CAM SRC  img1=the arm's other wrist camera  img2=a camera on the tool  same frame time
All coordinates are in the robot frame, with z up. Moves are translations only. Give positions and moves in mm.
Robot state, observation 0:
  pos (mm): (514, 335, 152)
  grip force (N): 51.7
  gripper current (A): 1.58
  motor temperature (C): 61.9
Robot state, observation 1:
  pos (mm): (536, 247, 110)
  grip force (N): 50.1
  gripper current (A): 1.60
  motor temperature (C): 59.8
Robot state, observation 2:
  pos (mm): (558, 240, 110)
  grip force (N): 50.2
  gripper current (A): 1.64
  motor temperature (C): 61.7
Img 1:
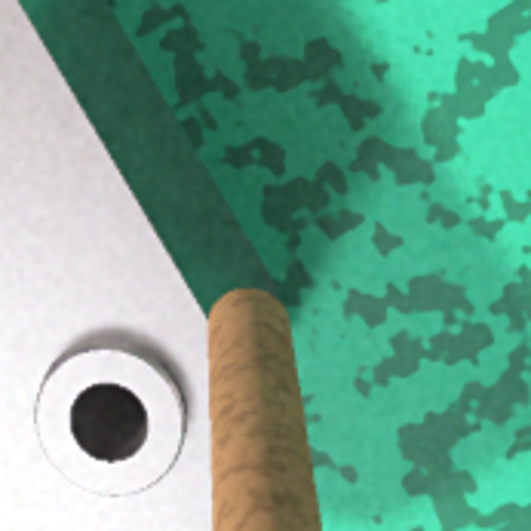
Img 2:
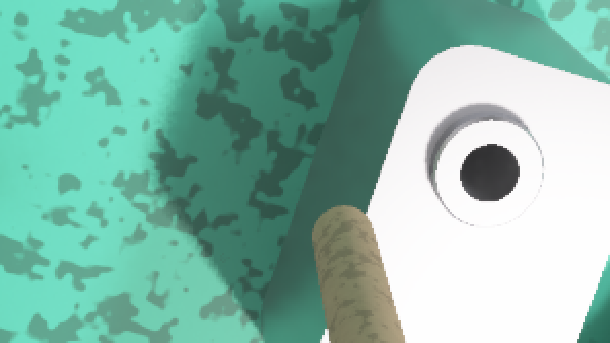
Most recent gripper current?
1.64 A

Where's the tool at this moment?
(558, 240, 110)

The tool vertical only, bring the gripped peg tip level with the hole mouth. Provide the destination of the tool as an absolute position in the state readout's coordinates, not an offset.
(558, 240, 93)

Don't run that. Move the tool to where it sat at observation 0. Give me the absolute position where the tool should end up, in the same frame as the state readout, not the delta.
(514, 335, 152)
